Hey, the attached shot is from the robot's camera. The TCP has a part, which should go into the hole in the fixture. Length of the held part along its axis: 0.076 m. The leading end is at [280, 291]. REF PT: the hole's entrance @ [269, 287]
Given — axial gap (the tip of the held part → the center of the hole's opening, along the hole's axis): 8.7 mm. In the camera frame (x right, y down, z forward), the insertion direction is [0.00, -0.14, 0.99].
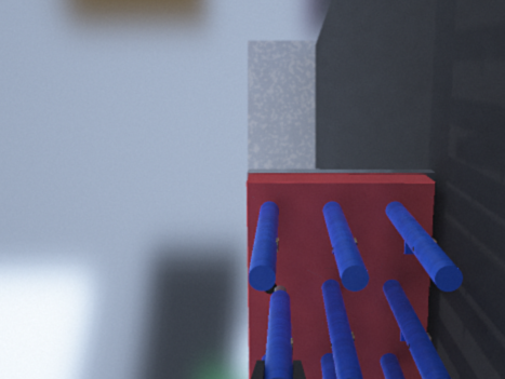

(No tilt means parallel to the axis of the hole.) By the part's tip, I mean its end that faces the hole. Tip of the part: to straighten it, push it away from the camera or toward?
Toward
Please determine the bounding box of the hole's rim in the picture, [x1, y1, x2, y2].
[263, 281, 276, 294]
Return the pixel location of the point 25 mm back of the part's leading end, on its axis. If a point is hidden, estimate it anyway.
[279, 314]
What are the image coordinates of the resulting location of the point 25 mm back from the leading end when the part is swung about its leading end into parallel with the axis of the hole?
[279, 323]
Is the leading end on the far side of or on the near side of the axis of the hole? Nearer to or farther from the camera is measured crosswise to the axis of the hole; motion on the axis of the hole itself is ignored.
Near side
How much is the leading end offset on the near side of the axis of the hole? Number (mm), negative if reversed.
3.0
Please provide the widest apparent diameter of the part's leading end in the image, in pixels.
13
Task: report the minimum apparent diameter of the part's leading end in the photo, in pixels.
13
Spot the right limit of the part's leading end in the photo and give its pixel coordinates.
[286, 291]
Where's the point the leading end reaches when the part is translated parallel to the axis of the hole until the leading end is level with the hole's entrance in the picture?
[280, 282]
